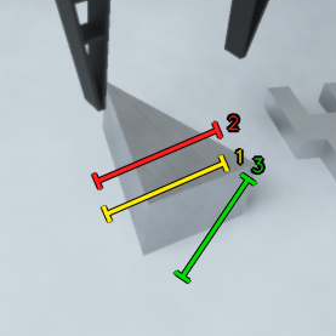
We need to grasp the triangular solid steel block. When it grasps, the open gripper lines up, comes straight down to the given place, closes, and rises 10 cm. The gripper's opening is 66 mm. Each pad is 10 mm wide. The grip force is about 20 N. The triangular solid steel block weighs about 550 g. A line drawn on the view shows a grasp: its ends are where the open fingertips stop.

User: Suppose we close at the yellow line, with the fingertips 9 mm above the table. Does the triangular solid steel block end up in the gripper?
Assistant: Yes.
